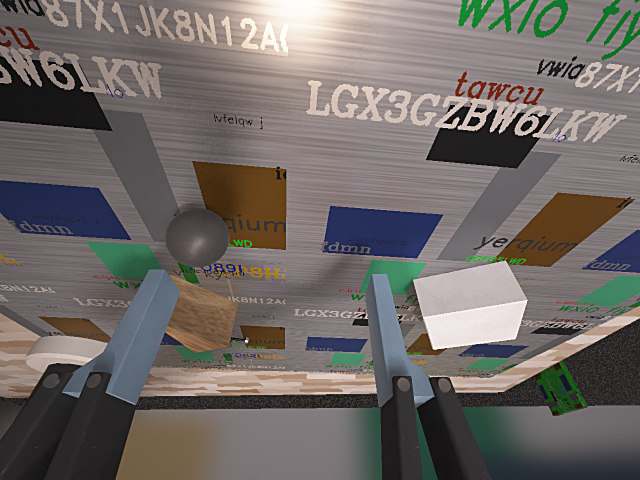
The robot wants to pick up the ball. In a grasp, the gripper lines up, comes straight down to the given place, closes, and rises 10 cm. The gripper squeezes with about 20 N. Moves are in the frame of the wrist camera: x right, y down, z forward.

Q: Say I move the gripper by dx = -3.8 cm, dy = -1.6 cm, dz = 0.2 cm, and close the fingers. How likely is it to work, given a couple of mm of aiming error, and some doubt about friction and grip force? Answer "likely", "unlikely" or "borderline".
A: likely
